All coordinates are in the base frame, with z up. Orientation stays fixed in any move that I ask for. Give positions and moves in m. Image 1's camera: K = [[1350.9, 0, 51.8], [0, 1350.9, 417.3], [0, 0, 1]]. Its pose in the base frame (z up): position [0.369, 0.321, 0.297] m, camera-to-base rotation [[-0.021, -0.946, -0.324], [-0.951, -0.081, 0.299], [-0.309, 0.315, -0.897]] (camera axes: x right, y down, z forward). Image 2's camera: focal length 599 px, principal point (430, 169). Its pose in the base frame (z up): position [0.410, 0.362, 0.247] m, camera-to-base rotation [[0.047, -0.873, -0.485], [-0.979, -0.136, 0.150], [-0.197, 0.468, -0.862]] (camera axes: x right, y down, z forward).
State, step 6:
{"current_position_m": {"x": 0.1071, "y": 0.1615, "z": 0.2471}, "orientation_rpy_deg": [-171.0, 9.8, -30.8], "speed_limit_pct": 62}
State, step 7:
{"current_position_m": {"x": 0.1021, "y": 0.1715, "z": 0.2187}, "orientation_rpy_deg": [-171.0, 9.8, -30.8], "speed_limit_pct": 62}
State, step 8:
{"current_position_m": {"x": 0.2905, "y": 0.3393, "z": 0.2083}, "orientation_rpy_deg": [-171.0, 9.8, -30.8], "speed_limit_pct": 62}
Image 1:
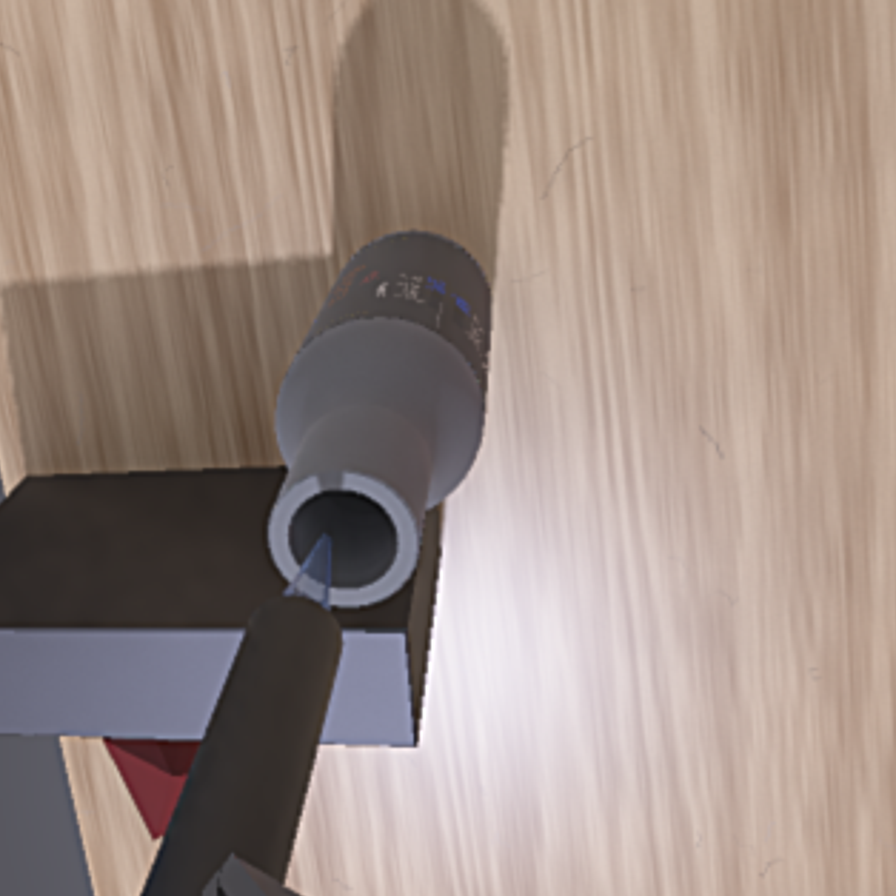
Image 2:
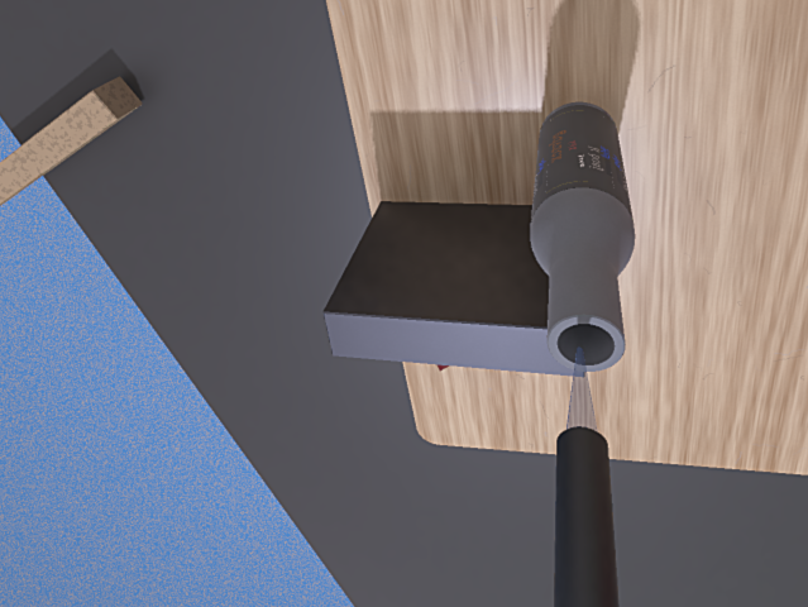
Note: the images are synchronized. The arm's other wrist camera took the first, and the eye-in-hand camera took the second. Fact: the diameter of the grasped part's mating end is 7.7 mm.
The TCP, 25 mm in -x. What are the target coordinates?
{"x": 0.2655, "y": 0.3393, "z": 0.2083}

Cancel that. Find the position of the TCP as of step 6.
{"x": 0.1071, "y": 0.1615, "z": 0.2471}
